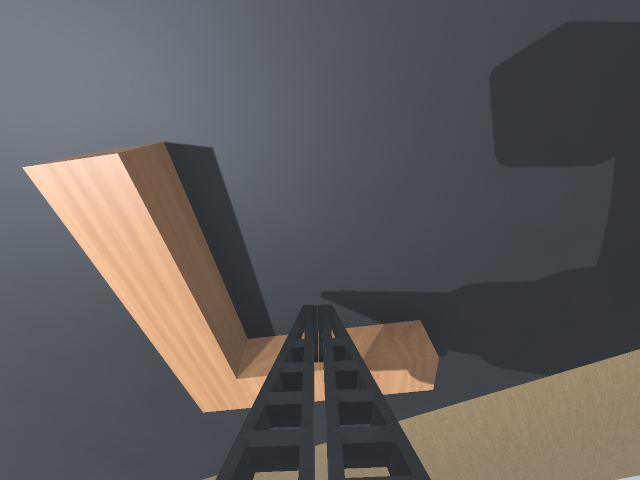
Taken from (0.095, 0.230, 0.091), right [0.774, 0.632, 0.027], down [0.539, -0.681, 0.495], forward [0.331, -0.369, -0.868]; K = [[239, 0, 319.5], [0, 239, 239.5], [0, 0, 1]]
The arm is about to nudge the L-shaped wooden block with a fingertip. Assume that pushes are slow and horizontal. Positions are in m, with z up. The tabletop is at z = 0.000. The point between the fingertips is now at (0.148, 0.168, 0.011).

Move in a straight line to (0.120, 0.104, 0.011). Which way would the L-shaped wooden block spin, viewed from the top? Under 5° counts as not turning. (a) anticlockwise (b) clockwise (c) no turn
c

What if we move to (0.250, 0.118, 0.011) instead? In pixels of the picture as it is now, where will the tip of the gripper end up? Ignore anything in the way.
(388, 416)

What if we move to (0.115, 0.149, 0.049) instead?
(199, 387)

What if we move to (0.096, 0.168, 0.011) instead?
(214, 248)
